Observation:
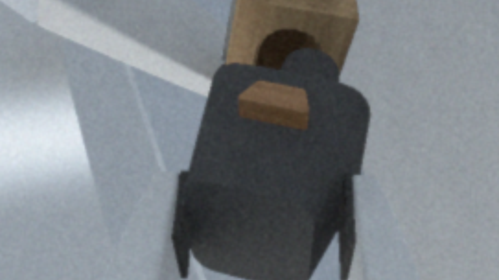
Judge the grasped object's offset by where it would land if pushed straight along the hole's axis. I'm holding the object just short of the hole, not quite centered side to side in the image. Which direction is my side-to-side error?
Rightward.
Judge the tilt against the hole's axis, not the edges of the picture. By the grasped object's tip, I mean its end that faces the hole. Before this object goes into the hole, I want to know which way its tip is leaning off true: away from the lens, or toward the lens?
Away from the lens
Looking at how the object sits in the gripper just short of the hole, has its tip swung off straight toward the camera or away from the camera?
Its tip has swung 4° away from the camera.
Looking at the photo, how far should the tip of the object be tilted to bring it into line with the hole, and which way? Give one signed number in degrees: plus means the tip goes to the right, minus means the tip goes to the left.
-15°
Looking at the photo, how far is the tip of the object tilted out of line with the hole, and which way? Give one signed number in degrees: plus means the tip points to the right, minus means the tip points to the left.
15°
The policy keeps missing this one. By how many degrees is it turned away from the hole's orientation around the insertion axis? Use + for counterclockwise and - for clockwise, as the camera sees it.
10°
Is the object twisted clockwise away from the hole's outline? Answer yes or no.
No
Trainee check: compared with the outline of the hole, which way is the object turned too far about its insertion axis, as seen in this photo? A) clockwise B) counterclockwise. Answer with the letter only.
B
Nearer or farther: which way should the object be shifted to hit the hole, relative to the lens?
Nearer
